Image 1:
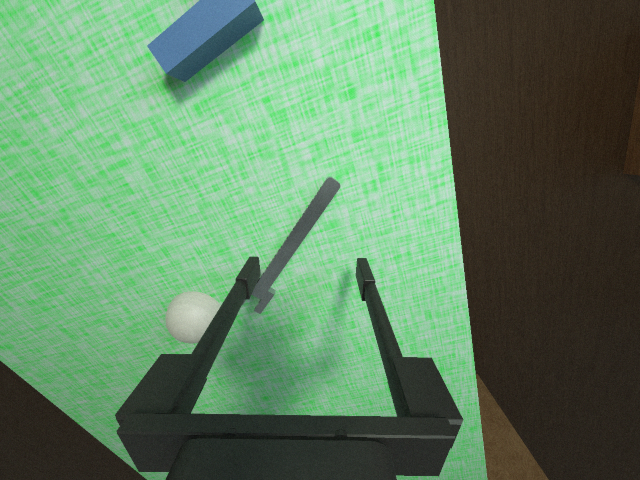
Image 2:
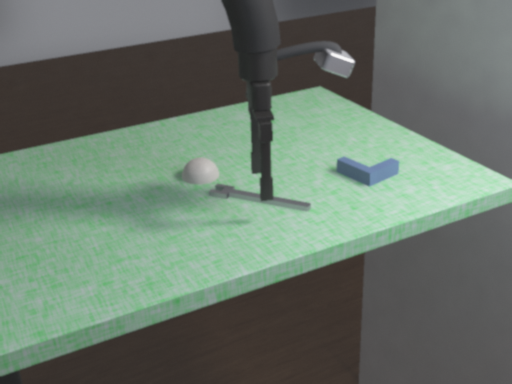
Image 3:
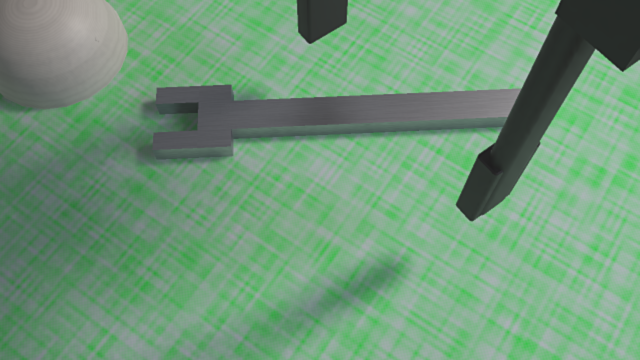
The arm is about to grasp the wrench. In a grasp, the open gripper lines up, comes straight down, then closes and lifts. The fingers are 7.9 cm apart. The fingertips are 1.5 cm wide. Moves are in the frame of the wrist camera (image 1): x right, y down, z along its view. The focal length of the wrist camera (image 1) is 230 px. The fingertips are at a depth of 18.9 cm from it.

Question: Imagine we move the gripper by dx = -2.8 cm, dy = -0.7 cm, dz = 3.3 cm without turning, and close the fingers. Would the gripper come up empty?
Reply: No

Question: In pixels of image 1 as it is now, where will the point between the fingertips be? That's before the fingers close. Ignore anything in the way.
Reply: [280, 255]
